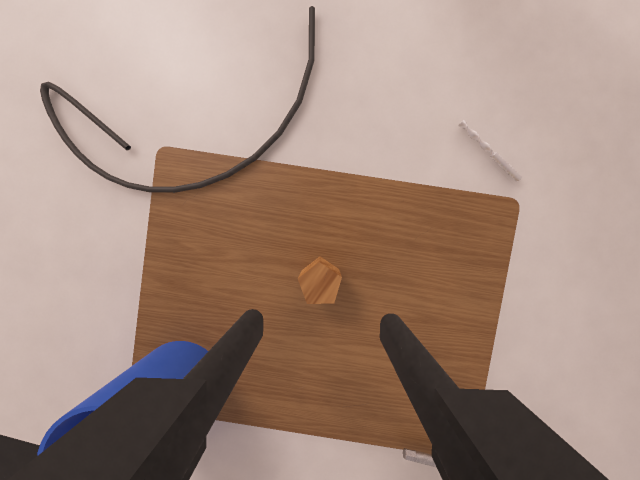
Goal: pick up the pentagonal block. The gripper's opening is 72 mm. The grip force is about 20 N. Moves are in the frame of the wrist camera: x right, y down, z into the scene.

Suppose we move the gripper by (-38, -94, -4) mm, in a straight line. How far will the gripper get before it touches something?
All the way

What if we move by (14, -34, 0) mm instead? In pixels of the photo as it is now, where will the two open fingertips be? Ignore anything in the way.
(285, 271) and (401, 274)

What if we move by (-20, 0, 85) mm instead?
(263, 295) and (337, 297)

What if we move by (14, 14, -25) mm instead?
(280, 368) and (419, 373)
